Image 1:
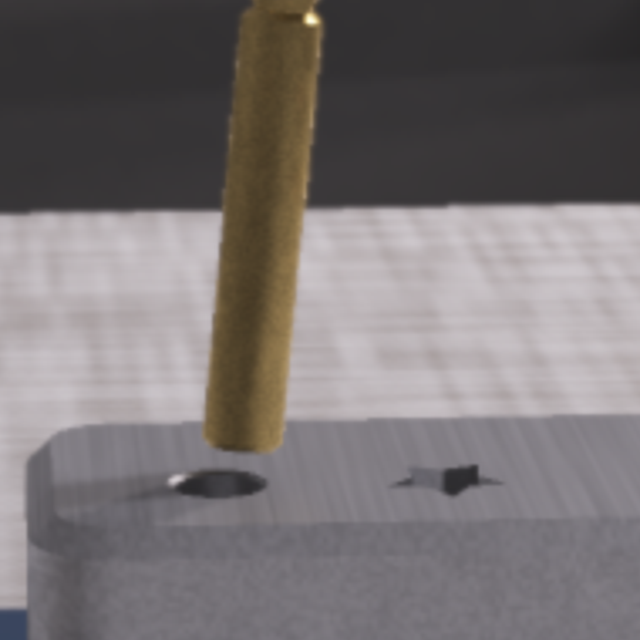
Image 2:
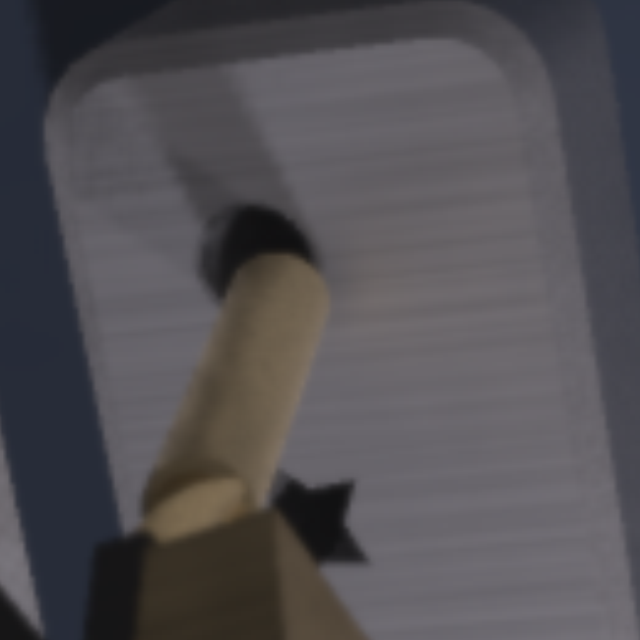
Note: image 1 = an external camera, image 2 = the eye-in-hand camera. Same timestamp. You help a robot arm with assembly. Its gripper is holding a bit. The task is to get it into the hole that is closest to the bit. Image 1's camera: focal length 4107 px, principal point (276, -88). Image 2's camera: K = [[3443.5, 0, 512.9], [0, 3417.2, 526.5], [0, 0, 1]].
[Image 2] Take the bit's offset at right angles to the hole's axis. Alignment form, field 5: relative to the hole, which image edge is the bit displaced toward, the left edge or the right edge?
Right edge

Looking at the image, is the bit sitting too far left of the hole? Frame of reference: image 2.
No

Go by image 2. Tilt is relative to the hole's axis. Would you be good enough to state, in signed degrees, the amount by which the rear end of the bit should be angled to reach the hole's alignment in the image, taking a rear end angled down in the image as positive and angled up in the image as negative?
-5°

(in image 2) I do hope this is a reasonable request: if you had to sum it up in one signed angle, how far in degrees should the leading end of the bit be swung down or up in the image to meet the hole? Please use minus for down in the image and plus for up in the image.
-5°

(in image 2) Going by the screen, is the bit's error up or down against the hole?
The error is down on the screen.

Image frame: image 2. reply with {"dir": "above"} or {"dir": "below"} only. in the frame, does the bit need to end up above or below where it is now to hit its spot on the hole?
{"dir": "above"}

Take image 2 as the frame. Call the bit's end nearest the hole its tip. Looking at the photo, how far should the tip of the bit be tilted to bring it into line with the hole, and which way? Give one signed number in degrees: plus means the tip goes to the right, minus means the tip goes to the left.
7°

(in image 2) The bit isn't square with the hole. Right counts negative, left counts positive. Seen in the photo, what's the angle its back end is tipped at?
-7°
